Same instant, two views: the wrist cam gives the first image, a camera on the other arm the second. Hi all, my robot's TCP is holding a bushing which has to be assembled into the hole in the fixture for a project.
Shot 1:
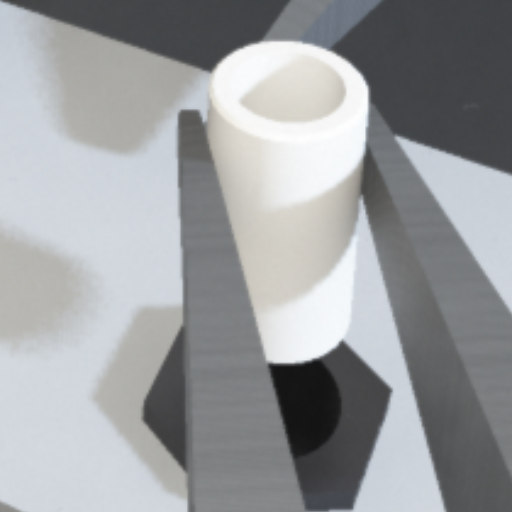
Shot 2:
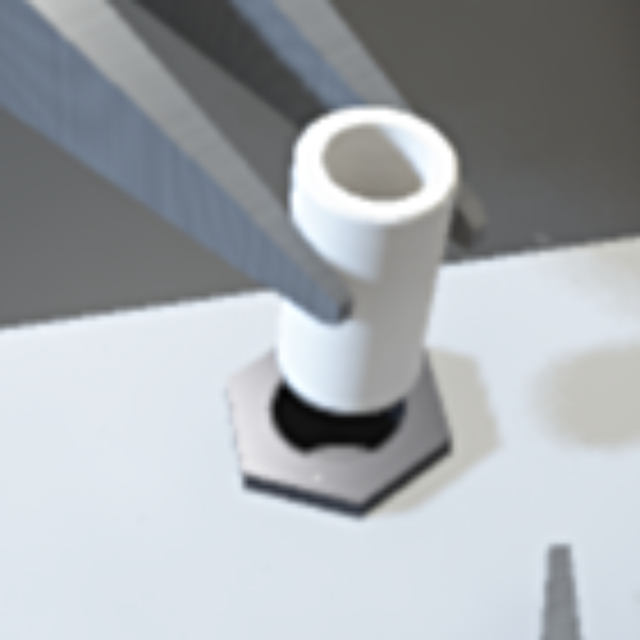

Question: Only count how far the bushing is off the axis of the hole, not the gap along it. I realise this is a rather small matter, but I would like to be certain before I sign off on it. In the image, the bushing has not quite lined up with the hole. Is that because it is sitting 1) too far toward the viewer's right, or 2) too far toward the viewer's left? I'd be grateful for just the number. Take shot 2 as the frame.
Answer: 1

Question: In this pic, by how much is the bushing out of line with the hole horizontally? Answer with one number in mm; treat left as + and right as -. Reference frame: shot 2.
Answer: -1.6 mm

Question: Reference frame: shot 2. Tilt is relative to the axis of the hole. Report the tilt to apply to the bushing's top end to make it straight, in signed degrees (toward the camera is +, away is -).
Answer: -3°

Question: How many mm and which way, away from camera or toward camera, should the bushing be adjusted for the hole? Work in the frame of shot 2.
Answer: 2.3 mm away from the camera.

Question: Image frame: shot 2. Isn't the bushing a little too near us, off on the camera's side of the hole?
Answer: Yes

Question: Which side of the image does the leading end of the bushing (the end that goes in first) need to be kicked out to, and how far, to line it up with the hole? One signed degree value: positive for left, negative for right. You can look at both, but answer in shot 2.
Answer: -6°

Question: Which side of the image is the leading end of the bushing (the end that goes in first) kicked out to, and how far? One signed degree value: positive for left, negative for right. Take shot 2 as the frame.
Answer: 6°
